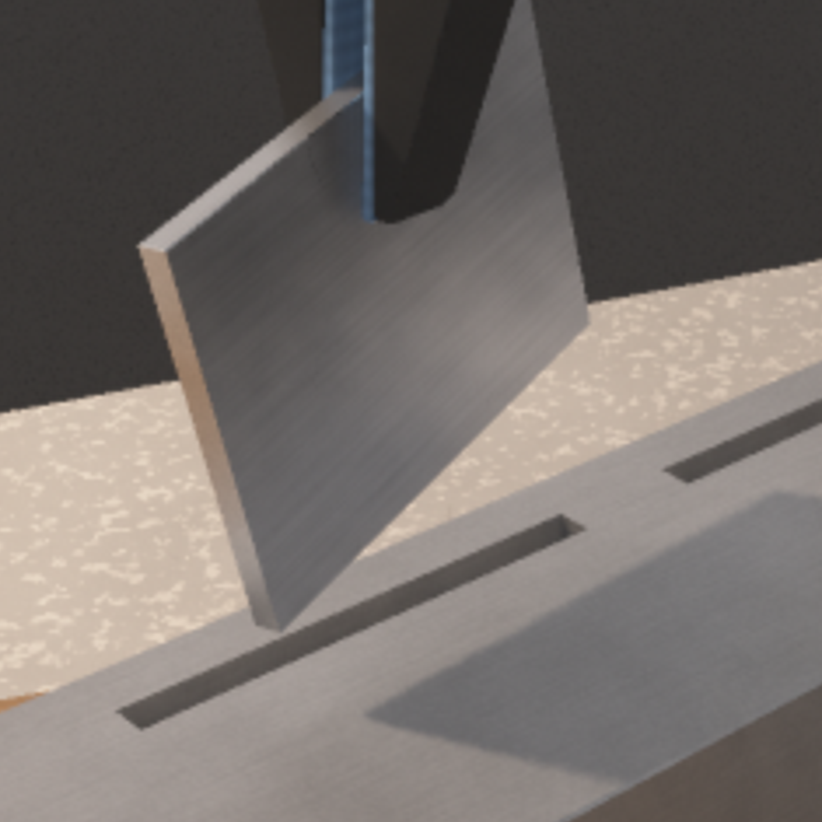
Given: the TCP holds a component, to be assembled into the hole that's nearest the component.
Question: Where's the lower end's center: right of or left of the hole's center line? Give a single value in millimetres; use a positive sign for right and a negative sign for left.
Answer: +9

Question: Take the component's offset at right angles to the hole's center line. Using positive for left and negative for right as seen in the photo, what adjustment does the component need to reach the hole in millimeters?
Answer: +9 mm

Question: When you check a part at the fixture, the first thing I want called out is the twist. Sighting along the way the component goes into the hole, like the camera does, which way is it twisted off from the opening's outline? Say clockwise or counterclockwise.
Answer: counterclockwise

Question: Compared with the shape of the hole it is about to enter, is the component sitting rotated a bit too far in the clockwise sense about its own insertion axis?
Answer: No

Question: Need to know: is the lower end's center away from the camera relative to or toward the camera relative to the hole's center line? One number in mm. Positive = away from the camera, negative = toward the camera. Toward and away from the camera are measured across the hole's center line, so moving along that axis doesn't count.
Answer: +6

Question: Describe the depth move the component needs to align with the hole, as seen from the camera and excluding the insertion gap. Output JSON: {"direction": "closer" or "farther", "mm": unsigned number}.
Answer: {"direction": "closer", "mm": 6}

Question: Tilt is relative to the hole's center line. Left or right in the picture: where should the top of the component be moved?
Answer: Right

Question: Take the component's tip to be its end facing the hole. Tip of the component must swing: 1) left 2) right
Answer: 1

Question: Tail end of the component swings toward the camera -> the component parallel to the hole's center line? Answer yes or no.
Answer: no

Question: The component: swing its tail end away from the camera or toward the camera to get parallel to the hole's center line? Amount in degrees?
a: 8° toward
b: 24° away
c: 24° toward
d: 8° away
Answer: d

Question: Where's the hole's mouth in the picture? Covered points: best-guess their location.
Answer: (366, 614)

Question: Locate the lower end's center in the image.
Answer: (434, 465)

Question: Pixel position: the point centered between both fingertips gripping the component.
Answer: (379, 205)

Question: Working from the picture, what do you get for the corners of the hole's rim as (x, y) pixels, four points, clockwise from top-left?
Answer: (115, 710), (560, 513), (588, 528), (140, 730)

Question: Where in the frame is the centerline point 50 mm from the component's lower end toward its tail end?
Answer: (345, 94)

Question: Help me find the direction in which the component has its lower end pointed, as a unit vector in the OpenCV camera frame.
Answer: [0.12, 0.80, 0.58]

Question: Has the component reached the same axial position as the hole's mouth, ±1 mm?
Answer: no

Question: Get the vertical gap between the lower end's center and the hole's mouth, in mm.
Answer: 16 mm

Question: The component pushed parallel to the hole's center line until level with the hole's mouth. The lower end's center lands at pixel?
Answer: (441, 584)

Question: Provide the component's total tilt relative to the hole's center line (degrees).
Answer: 12°
